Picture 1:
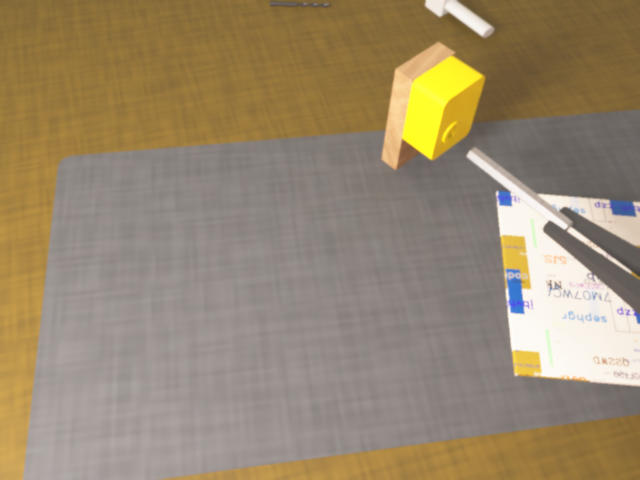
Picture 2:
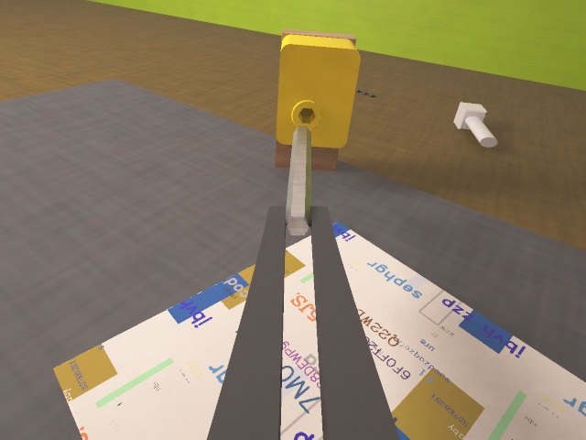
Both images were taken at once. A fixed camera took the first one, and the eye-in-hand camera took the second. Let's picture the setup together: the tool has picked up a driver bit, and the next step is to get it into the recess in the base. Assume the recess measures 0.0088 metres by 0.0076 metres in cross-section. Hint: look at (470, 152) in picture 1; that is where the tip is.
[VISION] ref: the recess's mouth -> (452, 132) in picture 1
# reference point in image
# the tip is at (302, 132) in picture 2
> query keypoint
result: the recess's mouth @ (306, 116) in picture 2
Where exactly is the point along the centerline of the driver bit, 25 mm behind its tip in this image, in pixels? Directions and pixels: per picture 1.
(504, 177)
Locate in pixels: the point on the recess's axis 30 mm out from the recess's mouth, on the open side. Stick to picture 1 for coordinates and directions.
(492, 161)
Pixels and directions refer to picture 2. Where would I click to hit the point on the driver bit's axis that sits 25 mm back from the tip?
(301, 158)
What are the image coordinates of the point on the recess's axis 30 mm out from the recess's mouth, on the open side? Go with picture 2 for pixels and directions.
(308, 141)
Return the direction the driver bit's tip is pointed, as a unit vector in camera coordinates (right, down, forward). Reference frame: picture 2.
[0.04, -0.60, 0.80]
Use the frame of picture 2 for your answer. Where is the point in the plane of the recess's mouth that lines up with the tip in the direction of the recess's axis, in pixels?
(302, 119)
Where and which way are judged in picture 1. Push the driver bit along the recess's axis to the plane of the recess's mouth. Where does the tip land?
(449, 137)
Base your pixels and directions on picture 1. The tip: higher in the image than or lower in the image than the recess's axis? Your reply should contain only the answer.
Lower
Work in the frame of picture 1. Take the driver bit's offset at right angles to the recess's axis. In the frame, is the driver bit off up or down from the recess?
down
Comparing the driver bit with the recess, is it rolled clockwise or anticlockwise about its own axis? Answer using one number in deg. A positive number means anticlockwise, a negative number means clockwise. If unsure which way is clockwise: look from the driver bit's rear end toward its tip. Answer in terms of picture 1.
4
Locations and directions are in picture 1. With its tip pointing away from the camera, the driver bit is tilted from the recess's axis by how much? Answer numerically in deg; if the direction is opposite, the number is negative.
0
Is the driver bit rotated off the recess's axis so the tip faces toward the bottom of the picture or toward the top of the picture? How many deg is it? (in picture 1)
2 deg up
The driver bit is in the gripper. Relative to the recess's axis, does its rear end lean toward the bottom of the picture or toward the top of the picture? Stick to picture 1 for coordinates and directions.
Down
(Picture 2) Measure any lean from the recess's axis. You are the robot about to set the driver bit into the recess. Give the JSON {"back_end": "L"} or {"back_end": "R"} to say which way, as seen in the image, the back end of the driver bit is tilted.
{"back_end": "L"}
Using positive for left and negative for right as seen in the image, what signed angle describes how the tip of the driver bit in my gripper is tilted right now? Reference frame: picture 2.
-2°
